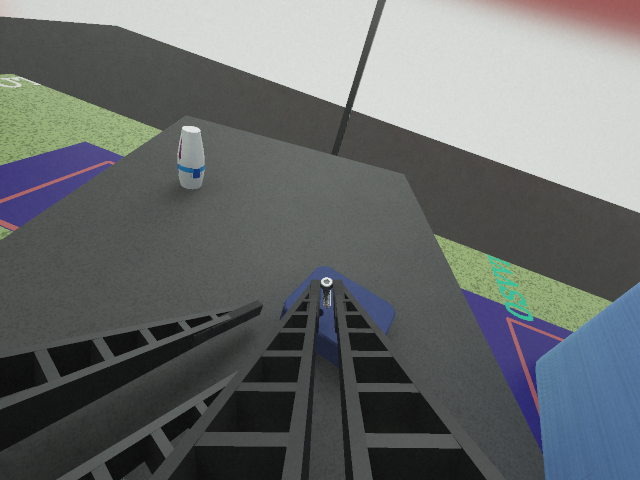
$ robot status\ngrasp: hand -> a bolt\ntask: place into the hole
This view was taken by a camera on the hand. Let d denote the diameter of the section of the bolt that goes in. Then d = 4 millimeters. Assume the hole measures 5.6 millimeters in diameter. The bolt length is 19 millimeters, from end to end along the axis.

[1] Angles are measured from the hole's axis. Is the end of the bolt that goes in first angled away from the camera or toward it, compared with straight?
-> away
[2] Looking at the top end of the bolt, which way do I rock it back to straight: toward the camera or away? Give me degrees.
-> Away from the camera, 8°
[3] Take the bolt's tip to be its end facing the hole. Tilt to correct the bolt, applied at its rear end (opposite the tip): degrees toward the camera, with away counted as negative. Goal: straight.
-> -8°
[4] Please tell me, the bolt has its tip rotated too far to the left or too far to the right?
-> Too far to the right.
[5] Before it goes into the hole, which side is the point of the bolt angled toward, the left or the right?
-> It's angled toward the right.
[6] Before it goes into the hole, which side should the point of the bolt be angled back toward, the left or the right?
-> It should be angled back toward the left.
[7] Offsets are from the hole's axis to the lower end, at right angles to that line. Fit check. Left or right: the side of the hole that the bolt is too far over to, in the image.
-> Right
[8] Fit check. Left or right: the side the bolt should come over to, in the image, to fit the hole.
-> Left
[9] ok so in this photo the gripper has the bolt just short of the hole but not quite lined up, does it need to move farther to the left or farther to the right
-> farther to the left
